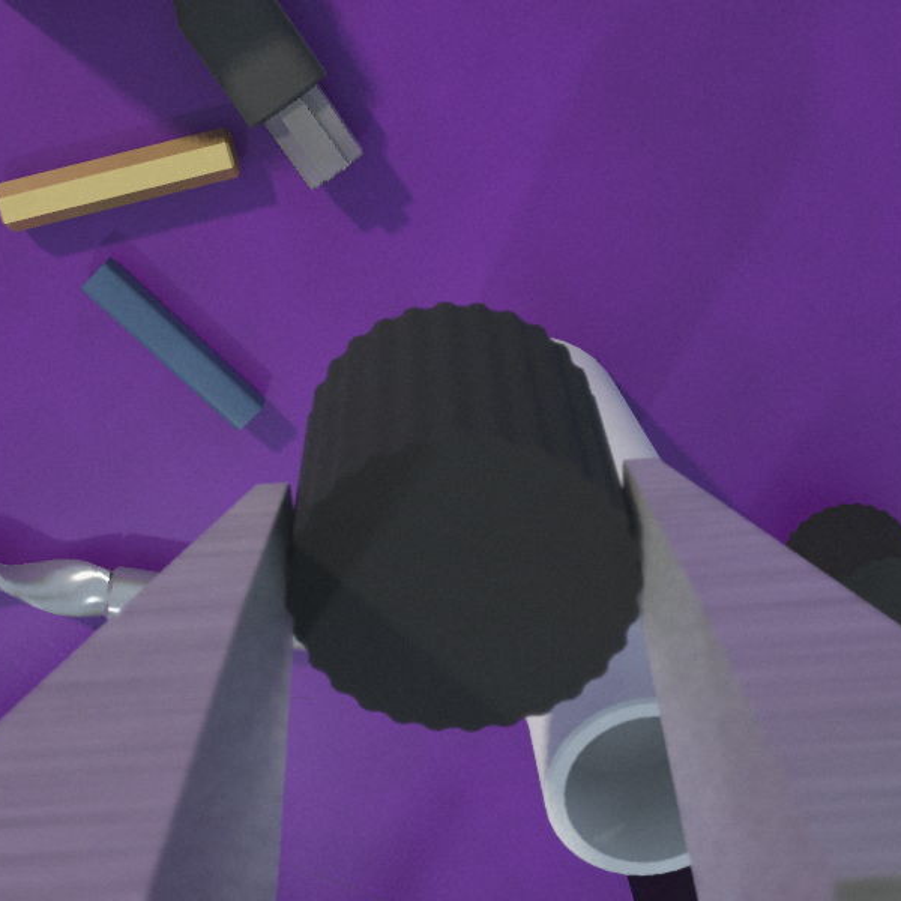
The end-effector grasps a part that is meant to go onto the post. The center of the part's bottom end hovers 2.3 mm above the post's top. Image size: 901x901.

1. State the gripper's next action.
Swing the part's back end 3.7° right and 7.8° towards the camera, pivoting on its leading end. Shift the part 9.8 mm right and 48.5 mm away from the camera. Then guide it straight on.
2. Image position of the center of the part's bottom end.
[453, 437]
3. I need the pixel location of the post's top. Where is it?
[650, 791]
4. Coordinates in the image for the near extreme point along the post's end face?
[627, 707]
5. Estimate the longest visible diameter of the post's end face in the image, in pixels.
203
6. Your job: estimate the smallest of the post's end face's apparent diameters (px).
168
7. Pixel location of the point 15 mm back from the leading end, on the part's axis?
[458, 516]
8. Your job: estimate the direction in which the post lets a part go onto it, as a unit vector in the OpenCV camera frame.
[-0.03, -0.34, 0.94]
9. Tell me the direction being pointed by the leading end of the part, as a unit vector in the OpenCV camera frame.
[0.00, -0.48, 0.88]
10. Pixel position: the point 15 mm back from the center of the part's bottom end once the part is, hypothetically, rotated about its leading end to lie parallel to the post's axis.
[462, 494]
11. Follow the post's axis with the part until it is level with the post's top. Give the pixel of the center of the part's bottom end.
[451, 430]
